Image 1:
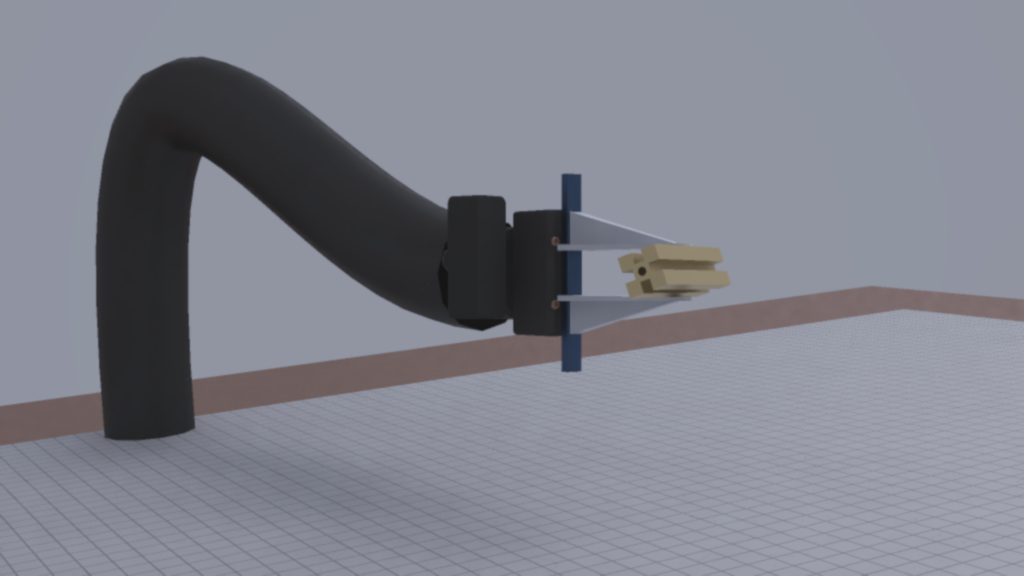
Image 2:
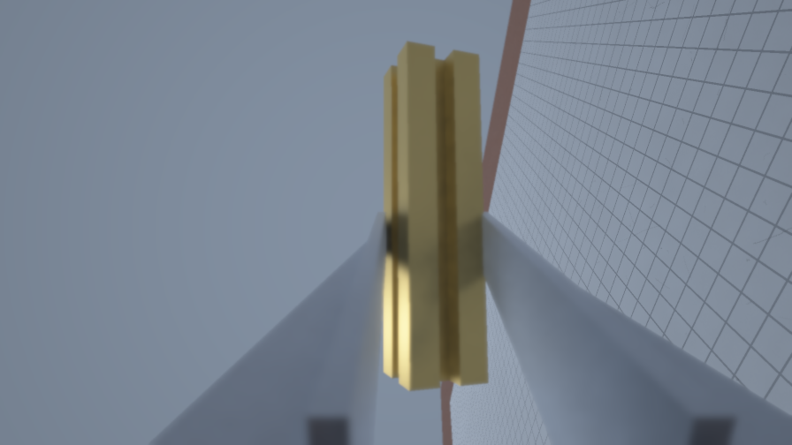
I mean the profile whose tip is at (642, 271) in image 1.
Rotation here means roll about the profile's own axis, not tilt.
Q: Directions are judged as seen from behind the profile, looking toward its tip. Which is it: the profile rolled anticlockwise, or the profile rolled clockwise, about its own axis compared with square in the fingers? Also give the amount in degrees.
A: Clockwise, 19.0°

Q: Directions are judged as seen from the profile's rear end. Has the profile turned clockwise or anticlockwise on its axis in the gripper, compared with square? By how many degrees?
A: Clockwise, 19.0°

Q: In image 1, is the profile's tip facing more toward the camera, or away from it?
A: Toward

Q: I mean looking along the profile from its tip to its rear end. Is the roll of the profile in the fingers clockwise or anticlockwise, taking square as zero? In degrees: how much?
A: Anticlockwise, 19.0°
